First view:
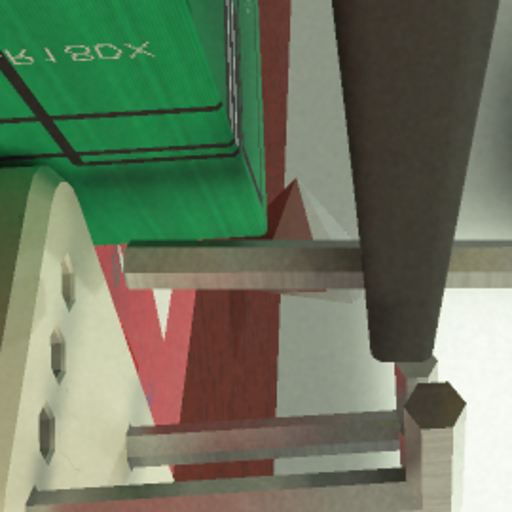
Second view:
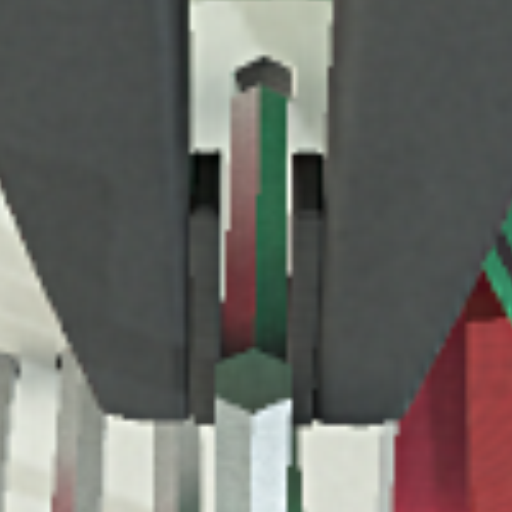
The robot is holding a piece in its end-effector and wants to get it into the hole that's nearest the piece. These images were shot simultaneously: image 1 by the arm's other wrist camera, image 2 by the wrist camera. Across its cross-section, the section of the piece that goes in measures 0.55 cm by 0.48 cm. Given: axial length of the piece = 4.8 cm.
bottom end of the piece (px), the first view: (127, 264)
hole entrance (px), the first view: (68, 282)
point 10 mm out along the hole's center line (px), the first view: (157, 277)
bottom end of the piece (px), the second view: (259, 106)
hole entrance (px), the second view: (264, 85)
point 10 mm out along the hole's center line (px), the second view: (268, 155)
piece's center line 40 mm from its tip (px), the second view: (251, 469)
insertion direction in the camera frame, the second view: [-0.03, -0.73, 0.68]
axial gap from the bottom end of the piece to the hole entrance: 7.3 mm
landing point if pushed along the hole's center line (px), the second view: (256, 56)
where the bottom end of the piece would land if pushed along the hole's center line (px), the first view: (60, 268)
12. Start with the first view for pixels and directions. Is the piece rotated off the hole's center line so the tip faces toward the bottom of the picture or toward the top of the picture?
up
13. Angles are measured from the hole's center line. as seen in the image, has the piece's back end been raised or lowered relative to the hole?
it's been lowered.
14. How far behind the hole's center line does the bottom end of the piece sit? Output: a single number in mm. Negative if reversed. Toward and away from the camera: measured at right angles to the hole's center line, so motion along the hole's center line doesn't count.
-2.9
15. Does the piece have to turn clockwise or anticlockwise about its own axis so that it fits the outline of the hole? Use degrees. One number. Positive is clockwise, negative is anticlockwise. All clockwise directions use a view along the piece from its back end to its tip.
-2.2
